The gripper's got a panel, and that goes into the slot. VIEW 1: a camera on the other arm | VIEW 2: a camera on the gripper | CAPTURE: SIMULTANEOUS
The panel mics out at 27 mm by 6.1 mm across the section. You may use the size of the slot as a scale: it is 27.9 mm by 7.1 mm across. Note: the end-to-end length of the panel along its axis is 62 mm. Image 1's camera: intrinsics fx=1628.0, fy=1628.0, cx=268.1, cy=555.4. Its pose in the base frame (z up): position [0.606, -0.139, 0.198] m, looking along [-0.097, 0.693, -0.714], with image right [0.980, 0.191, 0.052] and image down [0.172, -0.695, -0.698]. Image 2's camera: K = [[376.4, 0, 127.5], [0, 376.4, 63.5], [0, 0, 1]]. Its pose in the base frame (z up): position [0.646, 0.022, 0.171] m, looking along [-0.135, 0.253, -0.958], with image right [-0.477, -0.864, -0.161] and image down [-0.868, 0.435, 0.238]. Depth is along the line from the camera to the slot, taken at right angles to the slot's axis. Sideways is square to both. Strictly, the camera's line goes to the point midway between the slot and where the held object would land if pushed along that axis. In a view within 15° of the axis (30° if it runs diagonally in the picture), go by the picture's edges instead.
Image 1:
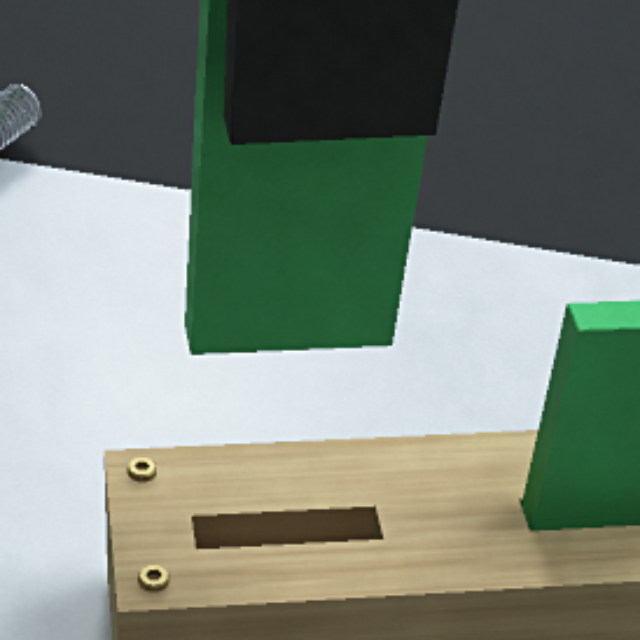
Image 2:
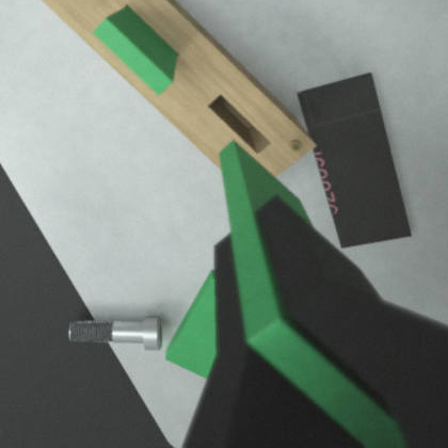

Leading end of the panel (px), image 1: (288, 336)
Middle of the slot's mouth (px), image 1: (287, 527)
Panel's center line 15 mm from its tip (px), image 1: (298, 243)
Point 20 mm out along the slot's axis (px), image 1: (295, 425)
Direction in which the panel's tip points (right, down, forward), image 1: [-0.08, 0.69, 0.72]
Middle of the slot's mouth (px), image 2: (239, 124)
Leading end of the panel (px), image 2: (258, 175)
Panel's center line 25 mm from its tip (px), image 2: (276, 228)
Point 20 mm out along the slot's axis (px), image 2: (246, 147)
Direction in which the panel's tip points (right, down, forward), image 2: [0.17, -0.21, 0.96]
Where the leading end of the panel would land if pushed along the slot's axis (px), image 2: (243, 127)
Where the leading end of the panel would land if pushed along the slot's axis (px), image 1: (273, 528)
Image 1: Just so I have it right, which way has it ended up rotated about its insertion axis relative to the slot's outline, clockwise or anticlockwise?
Anticlockwise
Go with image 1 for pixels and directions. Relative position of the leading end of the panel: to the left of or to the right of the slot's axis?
Left
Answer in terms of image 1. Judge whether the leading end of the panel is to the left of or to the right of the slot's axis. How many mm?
2 mm left
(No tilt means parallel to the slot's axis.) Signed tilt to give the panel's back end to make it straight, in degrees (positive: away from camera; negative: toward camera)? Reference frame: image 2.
+2°
